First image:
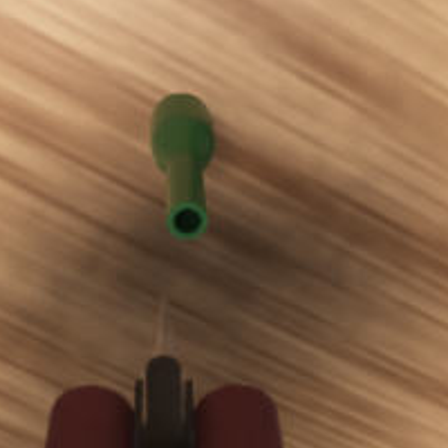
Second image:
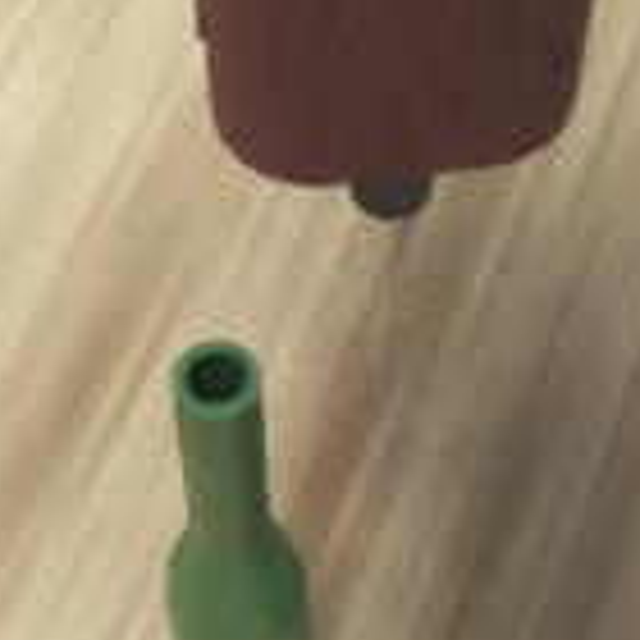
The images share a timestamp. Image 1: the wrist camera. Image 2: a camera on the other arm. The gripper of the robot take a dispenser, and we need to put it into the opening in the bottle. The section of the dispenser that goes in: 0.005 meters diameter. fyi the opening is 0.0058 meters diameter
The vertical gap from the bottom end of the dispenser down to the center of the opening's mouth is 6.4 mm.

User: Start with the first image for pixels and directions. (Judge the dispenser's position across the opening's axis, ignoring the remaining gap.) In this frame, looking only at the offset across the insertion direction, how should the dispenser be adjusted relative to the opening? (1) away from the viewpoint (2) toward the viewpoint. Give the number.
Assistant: 2
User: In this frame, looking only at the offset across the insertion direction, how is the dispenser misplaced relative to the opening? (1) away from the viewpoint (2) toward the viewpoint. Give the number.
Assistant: 1
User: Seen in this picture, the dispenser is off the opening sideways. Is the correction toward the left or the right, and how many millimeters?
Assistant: Toward the right, 5 mm
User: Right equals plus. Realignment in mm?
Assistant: 5 mm
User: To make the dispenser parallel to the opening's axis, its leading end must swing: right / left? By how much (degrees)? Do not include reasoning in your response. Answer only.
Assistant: 0.0°
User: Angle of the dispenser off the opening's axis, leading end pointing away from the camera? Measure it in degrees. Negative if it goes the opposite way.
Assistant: 0.0
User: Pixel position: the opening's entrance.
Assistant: [187, 221]
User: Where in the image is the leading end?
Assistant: [163, 297]
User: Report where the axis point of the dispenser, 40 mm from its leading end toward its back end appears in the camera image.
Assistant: [163, 412]
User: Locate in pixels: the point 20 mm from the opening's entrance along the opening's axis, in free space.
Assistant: [190, 266]
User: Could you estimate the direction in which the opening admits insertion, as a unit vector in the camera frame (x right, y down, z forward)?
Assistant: [0.00, -0.34, 0.94]
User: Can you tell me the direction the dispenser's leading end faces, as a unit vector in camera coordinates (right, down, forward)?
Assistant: [0.00, -0.34, 0.94]
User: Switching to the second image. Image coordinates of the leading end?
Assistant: [381, 369]
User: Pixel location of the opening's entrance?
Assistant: [216, 378]
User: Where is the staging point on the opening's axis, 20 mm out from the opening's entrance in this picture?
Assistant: [204, 253]
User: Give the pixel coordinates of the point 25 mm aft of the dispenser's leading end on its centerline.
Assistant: [389, 200]
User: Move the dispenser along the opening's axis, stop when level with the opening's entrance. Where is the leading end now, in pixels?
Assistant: [379, 405]
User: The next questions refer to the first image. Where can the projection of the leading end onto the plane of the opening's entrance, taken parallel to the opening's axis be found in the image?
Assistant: [163, 283]
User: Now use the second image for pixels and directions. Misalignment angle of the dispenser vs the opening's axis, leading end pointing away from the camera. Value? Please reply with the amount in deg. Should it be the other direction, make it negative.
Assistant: 0.0
